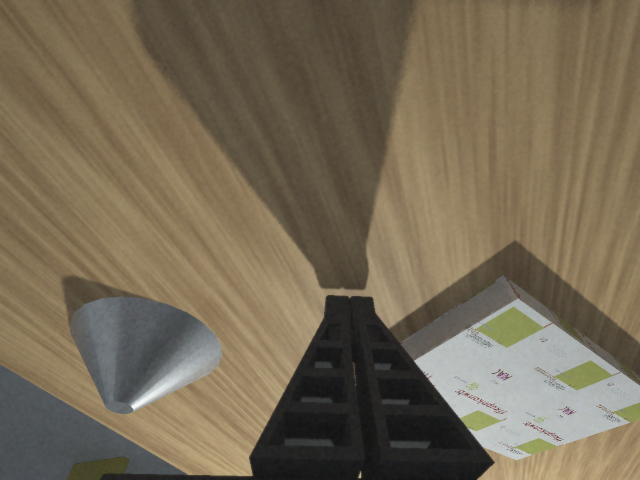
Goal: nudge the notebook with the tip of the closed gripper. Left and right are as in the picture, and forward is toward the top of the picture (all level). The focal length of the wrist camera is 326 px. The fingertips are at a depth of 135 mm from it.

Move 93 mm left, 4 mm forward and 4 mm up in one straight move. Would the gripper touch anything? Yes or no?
No

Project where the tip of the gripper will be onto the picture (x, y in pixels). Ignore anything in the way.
(113, 307)

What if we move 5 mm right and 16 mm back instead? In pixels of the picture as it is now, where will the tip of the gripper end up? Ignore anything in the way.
(358, 329)

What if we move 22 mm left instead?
(295, 305)

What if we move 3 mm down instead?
(347, 299)

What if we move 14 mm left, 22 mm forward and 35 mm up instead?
(310, 347)
